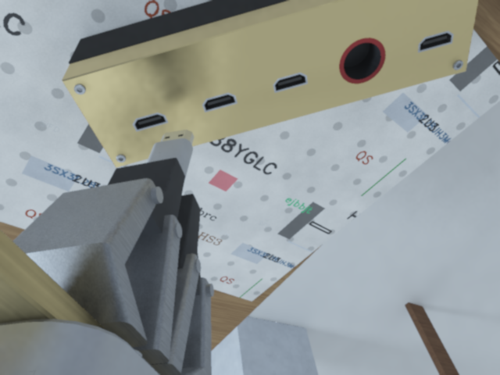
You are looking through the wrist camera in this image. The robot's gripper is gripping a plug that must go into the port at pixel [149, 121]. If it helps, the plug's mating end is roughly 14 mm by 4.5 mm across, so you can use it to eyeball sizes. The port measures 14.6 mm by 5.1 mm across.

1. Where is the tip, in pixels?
(177, 134)
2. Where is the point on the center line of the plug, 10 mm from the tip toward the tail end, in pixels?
(173, 148)
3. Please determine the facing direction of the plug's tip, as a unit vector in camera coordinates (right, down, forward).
[0.06, -0.69, 0.73]
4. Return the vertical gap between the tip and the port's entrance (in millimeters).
17.7 mm
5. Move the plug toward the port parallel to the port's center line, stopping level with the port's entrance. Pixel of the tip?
(177, 114)
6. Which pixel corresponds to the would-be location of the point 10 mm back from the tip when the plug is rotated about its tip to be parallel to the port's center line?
(177, 148)
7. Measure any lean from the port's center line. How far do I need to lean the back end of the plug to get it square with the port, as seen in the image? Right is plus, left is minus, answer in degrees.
11°
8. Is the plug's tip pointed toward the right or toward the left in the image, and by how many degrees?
Toward the right, 11°
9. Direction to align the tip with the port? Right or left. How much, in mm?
left, 12.8 mm
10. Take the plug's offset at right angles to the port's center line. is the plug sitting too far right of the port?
yes
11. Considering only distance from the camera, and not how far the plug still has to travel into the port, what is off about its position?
It is too close to the camera
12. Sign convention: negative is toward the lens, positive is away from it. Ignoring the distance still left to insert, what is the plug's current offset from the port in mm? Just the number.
-5.3
